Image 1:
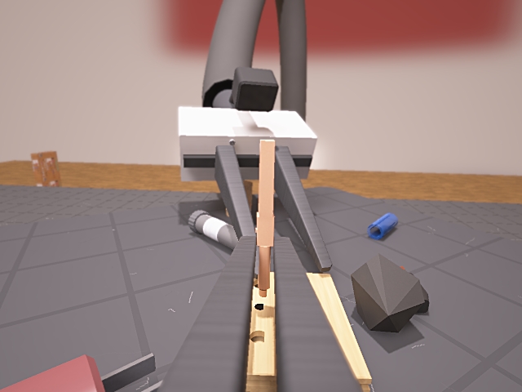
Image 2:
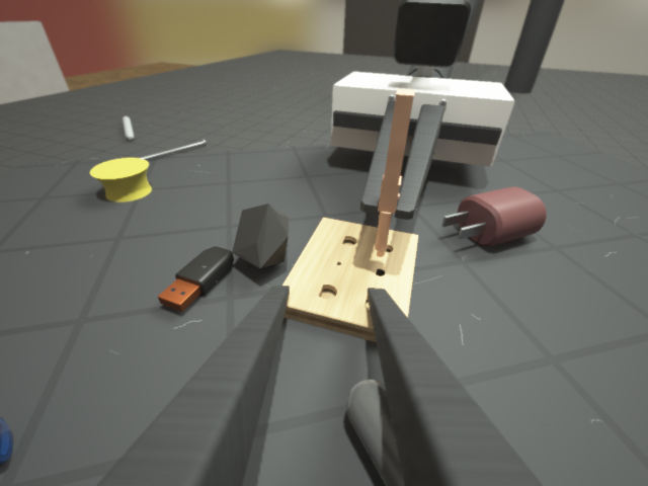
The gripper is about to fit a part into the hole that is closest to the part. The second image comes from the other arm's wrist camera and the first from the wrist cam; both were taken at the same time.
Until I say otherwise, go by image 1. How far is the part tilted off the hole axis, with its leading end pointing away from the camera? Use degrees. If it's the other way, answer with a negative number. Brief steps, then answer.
Leading end at [263, 294]
50 mm back along its center line: [266, 186]
If it were straight, that would be at [266, 187]
The difference has a component of 1.0 px away from the camera
At about 0.54 px/mm, that's 1.0 / 0.54 = 1.9 mm
Its top leans asin(1.9 / 50) = 2° that way, so its leading end points towards the camera
=> -2
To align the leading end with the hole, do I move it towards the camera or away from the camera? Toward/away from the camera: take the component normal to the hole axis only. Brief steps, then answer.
Image 1: leading end at [263, 294], hole at [260, 306]
Image 2: leading end at [379, 254], hole at [379, 272]
Let g be the gap along the axis, d the offset away from image 1's camera, and s the offset to the right in image 1
s ≈ 1.6 mm
In image 1 it looks 5.1 mm out along the axis: 0.82 g + 0.58 d = 5.1
In image 2 it looks 8.2 mm out along the axis: 0.76 g - 0.65 d + 0.03 s = 8.2
Solving: g = 8.3 mm, d = -2.9 mm
=> away
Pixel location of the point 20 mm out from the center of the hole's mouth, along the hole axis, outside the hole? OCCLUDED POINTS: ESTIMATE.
[260, 268]
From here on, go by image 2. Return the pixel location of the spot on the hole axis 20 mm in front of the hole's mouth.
[385, 237]
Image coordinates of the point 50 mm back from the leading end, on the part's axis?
[396, 148]
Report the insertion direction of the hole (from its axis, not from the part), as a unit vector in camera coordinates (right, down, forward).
[-0.02, 0.80, 0.59]
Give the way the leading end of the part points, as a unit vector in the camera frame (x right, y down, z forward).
[-0.01, 0.78, 0.62]
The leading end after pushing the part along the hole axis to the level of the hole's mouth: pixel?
[377, 267]
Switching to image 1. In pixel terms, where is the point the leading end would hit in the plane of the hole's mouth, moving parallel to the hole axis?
[263, 310]
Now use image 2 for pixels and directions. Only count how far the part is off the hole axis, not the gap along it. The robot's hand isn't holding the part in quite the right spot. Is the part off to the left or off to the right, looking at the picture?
It's off to the left.
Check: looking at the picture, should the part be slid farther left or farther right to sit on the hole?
Farther right
